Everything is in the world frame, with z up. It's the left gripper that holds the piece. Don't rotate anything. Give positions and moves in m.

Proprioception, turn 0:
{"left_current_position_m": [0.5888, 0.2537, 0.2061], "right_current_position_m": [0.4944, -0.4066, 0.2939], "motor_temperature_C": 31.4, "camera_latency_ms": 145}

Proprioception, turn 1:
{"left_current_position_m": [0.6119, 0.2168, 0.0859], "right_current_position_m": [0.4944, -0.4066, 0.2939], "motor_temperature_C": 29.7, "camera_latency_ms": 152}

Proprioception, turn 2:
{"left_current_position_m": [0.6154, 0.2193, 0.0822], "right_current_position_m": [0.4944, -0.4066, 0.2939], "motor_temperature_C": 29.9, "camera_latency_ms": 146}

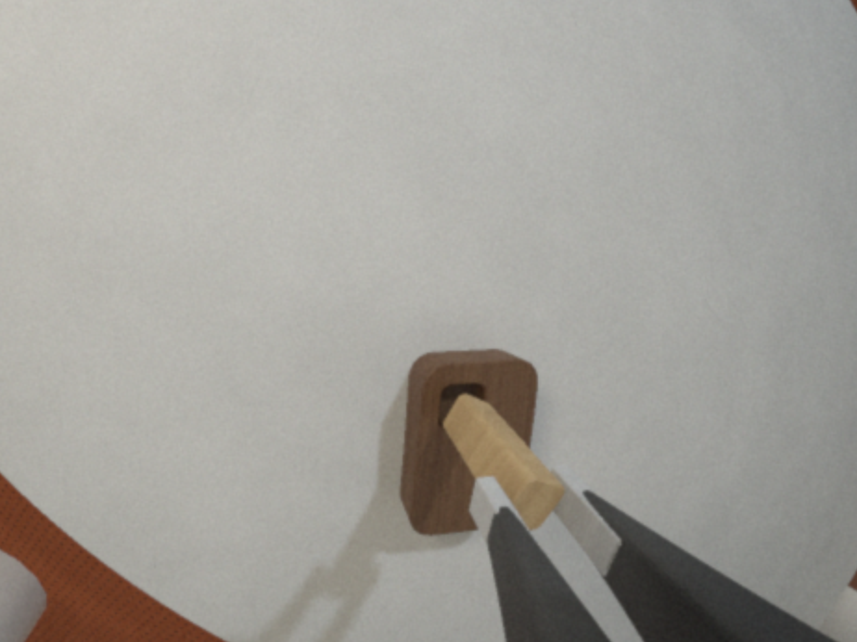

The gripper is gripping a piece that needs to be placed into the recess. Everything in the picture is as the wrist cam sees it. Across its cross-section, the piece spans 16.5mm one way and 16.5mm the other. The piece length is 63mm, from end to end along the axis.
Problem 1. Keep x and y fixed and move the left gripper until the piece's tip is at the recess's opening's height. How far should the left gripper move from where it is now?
[0.0000, 0.0000, -0.0053]

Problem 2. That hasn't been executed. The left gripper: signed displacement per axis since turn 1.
[0.0035, 0.0025, -0.0037]

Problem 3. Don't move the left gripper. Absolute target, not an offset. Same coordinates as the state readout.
[0.6154, 0.2193, 0.0822]
